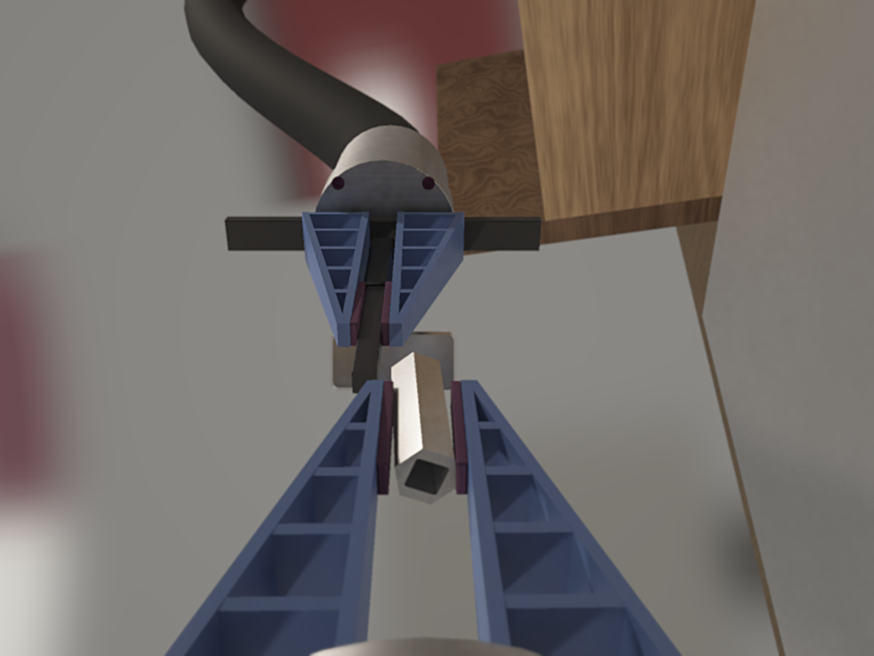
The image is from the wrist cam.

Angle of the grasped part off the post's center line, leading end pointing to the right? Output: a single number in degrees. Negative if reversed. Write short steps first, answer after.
Leading end at [417, 375]
30 mm back along its center line: [424, 448]
If it were straight, that would be at [416, 448]
The difference has a component of 7.6 px to the right
At about 5.04 px/mm, that's 7.6 / 5.04 = 1.5 mm
Its back end leans asin(1.5 / 30) = 3° that way, so its leading end points to the left
=> -3

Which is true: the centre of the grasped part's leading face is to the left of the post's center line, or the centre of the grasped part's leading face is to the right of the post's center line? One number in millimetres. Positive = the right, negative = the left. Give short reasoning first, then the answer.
Leading end at [417, 375], post at [364, 382]
Gap along the axis ≈ 10.7 mm
Pushed straight on, it lands at [417, 354]
Its miss has a component of 50.5 px to the right
Scale that way ≈ 4.02 px/mm
Offset = 50.5 / 4.02 = 12.6 mm
=> 12.6

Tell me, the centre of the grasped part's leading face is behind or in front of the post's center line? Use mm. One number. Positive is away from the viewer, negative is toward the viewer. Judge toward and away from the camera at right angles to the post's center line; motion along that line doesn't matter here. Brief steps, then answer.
Leading end at [417, 375], post at [364, 382]
Gap along the axis ≈ 10.7 mm
Pushed straight on, it lands at [417, 354]
Its miss has a component of 31.7 px toward the viewer
Scale that way ≈ 3.54 px/mm
Offset = 31.7 / 3.54 = 9.0 mm
=> -9.0

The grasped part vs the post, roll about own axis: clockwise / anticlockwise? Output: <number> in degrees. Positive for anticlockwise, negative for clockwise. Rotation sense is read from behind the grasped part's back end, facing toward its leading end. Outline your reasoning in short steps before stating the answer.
Across its leading end, its midline runs from [392, 367] to [441, 383]
Matched to the post, that would run from [391, 376] to [443, 374]
So it's rolled about 23° clockwise
=> -23
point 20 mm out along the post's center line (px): [358, 425]
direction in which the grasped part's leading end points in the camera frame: [-0.07, -0.43, 0.90]
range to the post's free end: 19.0 cm
